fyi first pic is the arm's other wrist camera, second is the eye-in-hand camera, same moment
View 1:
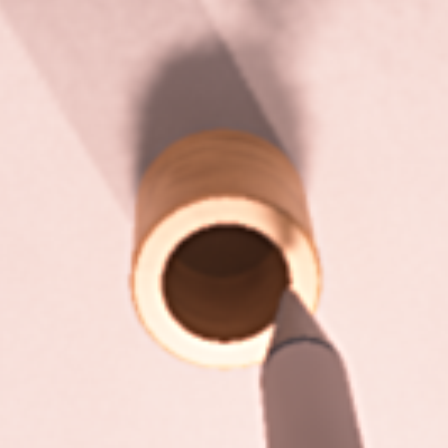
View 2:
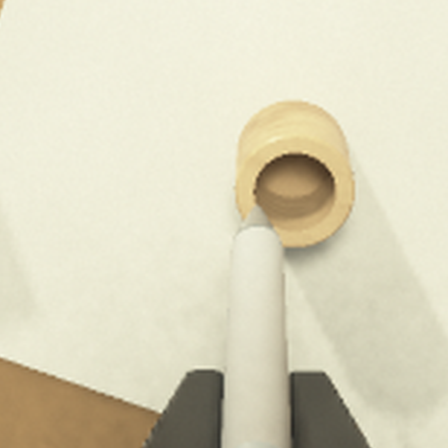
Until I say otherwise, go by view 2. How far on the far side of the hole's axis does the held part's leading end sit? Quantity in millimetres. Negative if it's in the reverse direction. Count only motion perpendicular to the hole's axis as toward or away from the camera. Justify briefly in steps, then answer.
View 2: tip at [257, 209], hole at [295, 192]
View 1: tip at [290, 296], hole at [226, 283]
Let g be the gap along the axis, d the offset away from view 2's camera, and s the offset to the right in view 2
s ≈ -5.4 mm
In view 2 it looks 2.0 mm out along the axis: 0.32 g + 0.95 d + 0.04 s = 2.0
In view 1 it looks 1.5 mm out along the axis: 0.39 g - 0.92 d + 0.01 s = 1.5
Solving: g = 5.3 mm, d = 0.6 mm
So: 0.6
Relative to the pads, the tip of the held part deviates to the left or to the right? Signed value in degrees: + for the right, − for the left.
0
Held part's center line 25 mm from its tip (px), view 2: [256, 276]
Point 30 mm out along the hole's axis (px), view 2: [300, 270]
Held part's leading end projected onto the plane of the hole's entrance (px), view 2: [257, 197]
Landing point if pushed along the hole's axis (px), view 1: [286, 272]
